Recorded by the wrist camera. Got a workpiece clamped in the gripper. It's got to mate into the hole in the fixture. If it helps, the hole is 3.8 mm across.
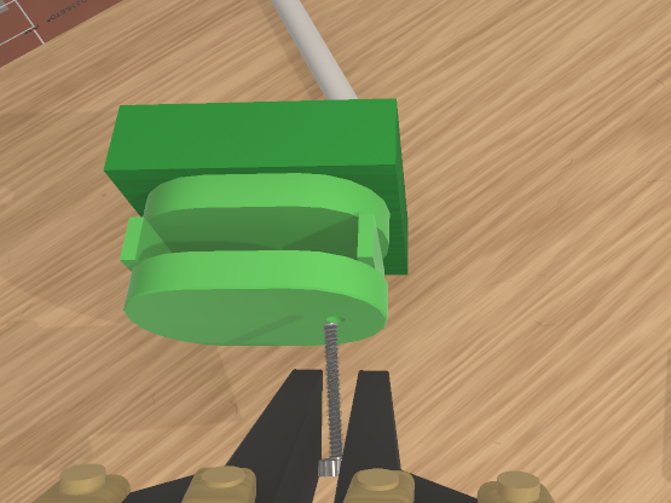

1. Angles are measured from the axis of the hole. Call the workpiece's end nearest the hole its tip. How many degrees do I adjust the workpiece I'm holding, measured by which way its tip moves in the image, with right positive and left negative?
6.2°
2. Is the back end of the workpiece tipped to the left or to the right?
right
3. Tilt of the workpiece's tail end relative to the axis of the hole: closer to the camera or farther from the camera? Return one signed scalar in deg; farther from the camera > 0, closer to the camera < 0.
13.0
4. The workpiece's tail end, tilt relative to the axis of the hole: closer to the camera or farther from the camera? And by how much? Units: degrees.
farther, 13.0°
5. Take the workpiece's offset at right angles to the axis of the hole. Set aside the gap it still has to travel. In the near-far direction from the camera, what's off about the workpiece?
It's too near the camera.
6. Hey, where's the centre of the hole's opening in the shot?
[335, 319]
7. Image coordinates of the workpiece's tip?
[330, 323]
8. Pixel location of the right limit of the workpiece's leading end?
[337, 323]
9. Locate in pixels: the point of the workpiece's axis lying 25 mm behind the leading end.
[336, 464]
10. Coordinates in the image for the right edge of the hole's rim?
[345, 320]
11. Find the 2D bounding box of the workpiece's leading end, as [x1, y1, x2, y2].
[322, 322, 337, 324]
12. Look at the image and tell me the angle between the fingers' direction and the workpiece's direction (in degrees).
73.2°
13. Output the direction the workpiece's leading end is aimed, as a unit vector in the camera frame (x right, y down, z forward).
[-0.07, -0.96, 0.28]
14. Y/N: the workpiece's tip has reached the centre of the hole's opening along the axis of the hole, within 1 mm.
no
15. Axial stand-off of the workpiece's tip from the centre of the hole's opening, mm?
3.8 mm
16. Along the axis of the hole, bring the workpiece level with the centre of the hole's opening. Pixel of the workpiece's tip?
[331, 304]
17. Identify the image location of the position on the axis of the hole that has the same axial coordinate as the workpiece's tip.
[334, 337]
